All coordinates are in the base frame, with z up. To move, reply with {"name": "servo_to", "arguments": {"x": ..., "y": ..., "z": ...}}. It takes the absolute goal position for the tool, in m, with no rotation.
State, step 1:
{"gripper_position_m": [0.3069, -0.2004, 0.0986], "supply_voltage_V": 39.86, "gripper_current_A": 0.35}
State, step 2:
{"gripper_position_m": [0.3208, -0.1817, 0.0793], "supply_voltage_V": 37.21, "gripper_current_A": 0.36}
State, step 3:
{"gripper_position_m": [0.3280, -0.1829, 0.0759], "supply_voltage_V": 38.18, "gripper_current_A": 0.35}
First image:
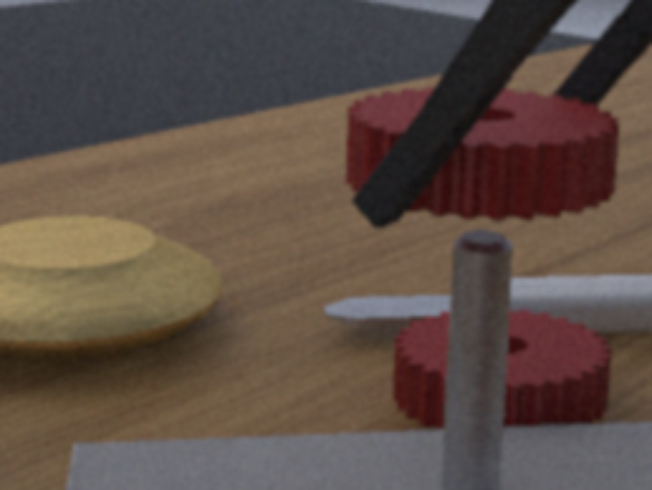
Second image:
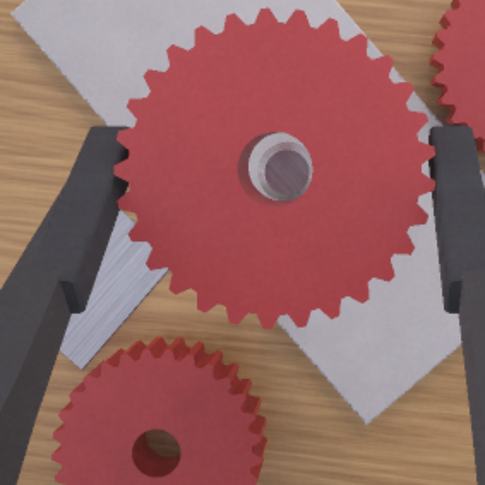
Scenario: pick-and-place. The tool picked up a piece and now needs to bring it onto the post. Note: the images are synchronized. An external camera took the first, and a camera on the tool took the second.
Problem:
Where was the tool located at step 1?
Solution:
[0.3069, -0.2004, 0.0986]
